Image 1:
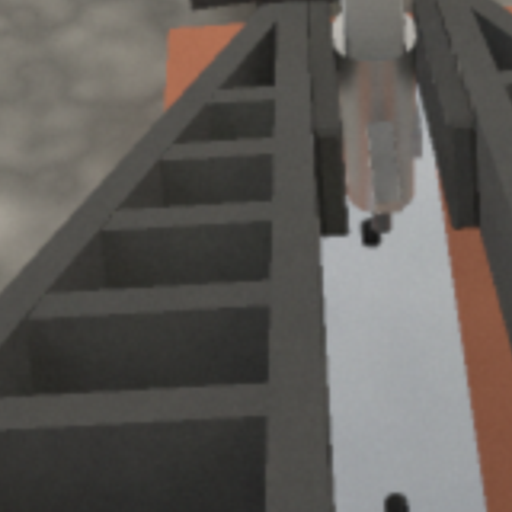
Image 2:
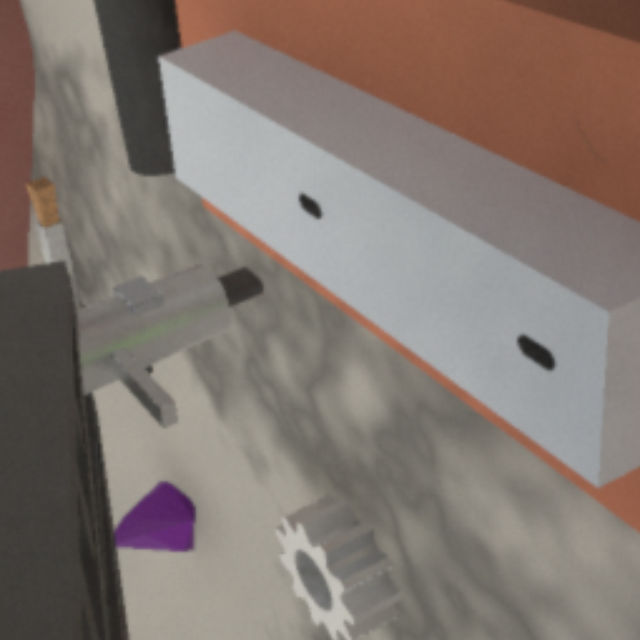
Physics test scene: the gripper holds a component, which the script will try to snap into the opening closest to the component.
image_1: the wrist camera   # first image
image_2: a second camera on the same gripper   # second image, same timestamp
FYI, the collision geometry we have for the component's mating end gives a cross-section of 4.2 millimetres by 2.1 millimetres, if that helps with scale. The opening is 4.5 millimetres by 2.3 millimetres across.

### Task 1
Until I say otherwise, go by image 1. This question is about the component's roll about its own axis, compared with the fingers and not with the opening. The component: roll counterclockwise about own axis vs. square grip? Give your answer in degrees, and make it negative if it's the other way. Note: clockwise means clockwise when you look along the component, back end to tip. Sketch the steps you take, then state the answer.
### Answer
Across its tip, its midline runs from [372, 219] to [391, 218]
Square in the fingers, that would run from [372, 219] to [391, 218]
So it's rolled about 0°
=> 0

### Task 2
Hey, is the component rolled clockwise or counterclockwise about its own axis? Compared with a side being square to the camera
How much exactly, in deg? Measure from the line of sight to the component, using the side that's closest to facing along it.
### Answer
3 deg counterclockwise

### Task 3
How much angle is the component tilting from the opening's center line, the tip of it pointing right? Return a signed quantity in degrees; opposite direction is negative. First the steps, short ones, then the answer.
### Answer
Tip at [382, 219]
20 mm back along its center line: [375, 83]
If it were straight, that would be at [375, 83]
The difference has a component of 0.0 px left
At about 10.17 px/mm, that's 0.0 / 10.17 = 0.0 mm
Its back end leans asin(0.0 / 20) = 0° that way
=> 0

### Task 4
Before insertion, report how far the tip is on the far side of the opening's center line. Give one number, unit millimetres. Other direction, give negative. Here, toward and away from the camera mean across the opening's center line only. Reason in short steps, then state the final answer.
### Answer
Image 1: tip at [382, 219], opening at [370, 232]
Image 2: tip at [253, 279], opening at [310, 206]
Let g be the gap along the axis, d the offset away from image 1's camera, and s the offset to the right in image 1
s ≈ 1.3 mm
In image 1 it looks 1.4 mm out along the axis: 0.64 g + 0.77 d = 1.4
In image 2 it looks 8.3 mm out along the axis: 0.88 g + 0.37 d - 0.28 s = 8.3
Solving: g = 14.0 mm, d = -9.8 mm
=> -9.8
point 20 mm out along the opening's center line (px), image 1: [364, 112]
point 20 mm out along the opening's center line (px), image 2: [159, 266]
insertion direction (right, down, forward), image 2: [0.90, -0.33, 0.29]
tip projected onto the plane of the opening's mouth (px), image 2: [363, 233]
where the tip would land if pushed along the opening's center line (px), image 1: [385, 303]

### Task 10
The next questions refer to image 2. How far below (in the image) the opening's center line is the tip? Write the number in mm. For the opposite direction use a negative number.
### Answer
5.1

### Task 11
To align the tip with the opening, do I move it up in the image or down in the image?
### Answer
up
